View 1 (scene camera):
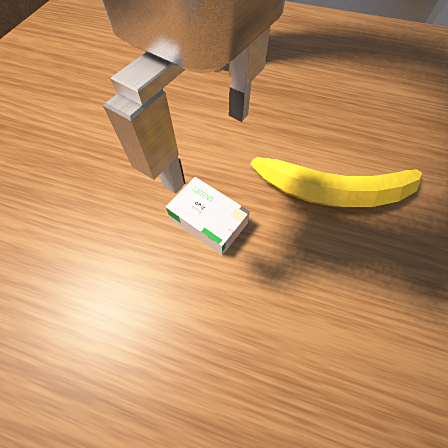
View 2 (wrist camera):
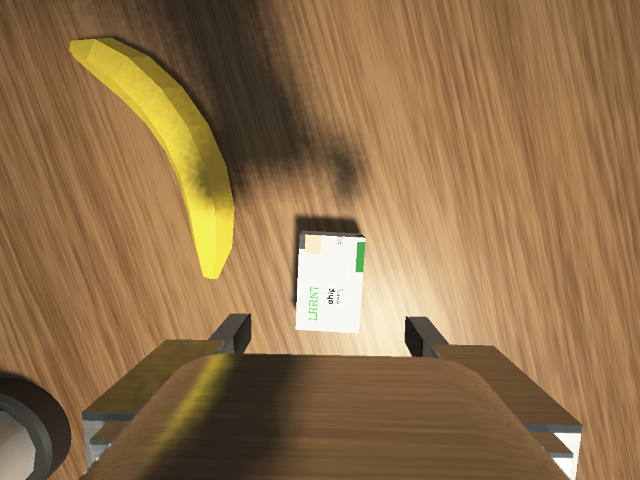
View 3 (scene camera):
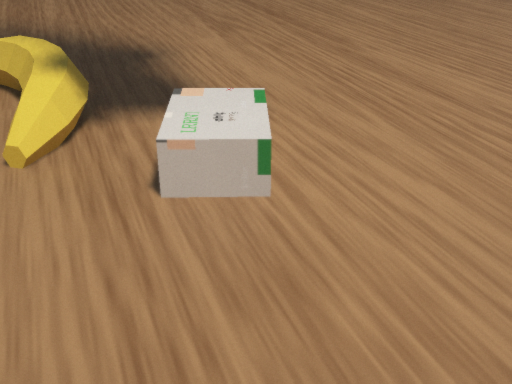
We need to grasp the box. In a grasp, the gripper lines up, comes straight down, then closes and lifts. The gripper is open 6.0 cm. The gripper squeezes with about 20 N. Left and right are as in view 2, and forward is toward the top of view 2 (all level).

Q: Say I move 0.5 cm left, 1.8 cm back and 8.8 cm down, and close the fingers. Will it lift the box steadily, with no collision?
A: Yes.

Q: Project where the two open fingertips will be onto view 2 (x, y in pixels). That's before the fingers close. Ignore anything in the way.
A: (277, 298) and (365, 300)

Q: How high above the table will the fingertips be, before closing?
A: 1.5 cm
